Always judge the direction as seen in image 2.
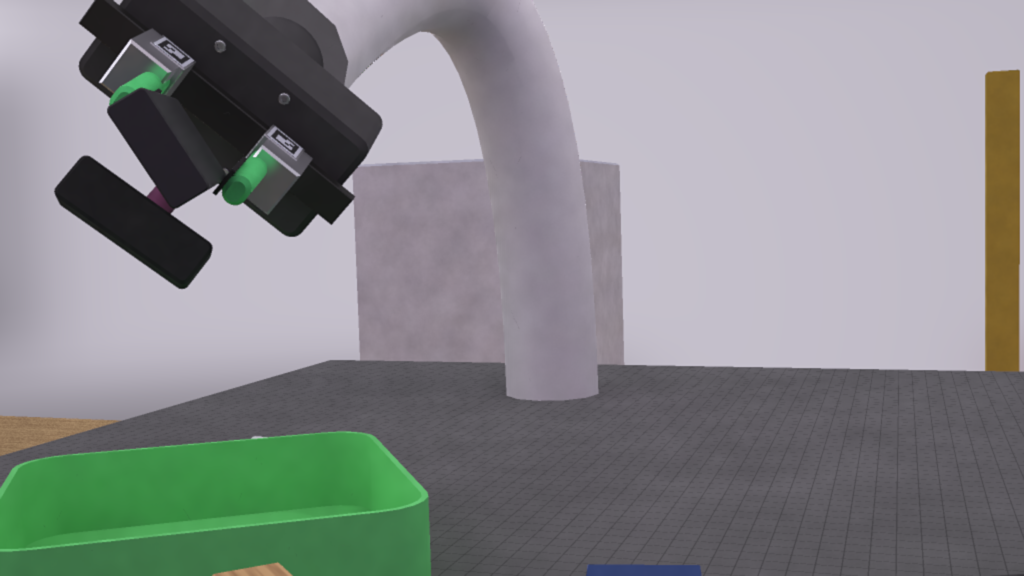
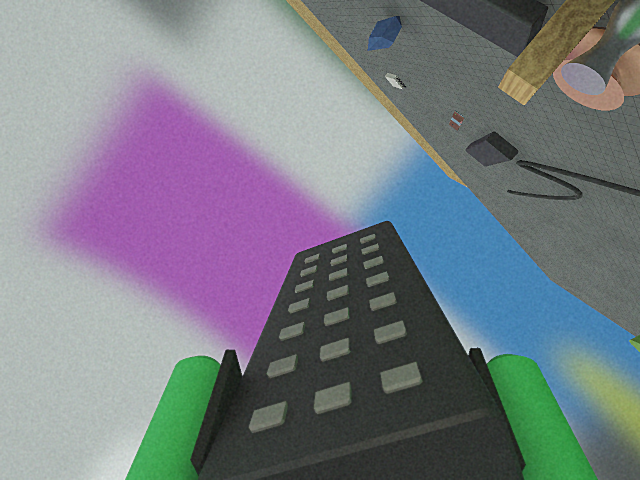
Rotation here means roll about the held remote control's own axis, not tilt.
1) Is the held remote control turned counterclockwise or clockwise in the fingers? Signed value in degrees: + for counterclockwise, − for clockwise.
19
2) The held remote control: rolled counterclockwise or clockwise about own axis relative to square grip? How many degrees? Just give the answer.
19° counterclockwise
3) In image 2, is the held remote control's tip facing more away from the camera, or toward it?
away
